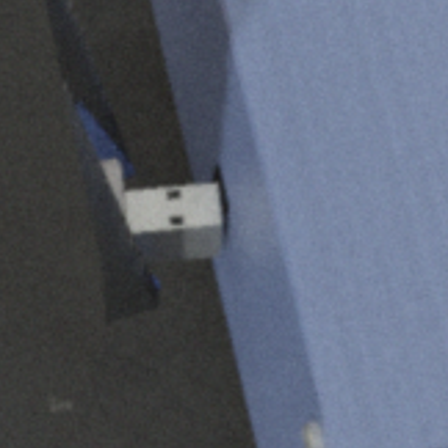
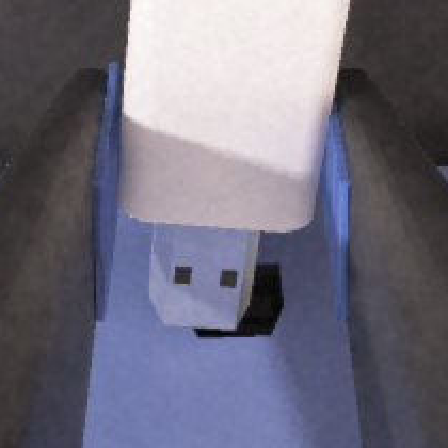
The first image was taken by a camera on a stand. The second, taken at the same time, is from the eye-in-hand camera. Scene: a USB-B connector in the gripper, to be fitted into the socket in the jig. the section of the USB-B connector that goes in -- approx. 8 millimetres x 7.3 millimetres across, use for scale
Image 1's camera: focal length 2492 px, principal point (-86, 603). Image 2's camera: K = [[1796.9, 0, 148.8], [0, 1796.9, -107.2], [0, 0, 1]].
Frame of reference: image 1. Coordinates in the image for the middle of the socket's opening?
(221, 196)

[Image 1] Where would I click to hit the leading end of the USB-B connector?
(219, 215)

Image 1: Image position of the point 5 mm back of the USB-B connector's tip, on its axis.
(180, 219)

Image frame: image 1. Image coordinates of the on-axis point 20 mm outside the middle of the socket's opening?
(66, 221)

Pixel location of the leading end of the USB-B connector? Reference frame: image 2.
(199, 295)

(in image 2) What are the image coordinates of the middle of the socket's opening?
(232, 300)

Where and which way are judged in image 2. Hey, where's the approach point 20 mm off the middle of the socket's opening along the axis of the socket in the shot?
(232, 117)

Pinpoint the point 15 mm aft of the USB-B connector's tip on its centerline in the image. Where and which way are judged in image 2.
(217, 152)

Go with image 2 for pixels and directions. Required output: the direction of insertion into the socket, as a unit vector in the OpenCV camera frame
[0.03, 0.81, 0.59]

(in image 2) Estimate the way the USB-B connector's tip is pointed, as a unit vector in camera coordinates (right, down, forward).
[-0.08, 0.84, 0.54]

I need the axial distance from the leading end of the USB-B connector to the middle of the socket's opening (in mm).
0.8

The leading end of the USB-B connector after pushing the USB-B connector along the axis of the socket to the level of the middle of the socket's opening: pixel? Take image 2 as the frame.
(199, 302)

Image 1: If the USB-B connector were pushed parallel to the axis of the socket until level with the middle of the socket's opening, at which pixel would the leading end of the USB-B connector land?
(225, 214)

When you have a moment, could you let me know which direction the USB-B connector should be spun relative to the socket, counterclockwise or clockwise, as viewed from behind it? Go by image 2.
Counterclockwise

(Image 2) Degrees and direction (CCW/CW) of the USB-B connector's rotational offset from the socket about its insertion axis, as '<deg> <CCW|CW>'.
3 CW

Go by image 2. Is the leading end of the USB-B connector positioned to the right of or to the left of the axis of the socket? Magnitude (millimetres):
2.7 mm left

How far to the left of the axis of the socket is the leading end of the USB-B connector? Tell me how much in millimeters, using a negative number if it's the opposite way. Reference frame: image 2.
2.7

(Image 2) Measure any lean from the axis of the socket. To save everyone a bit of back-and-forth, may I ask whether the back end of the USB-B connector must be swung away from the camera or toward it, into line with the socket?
Toward

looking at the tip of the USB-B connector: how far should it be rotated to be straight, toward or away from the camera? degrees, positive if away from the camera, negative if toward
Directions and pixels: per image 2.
+4°

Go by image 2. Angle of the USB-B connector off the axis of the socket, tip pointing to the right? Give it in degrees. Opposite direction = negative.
-6

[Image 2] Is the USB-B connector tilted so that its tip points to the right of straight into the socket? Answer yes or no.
no

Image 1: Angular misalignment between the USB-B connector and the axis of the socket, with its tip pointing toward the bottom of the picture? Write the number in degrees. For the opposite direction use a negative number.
4

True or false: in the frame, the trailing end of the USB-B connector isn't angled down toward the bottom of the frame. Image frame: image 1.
True

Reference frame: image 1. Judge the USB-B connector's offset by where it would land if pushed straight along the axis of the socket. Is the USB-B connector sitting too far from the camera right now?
No
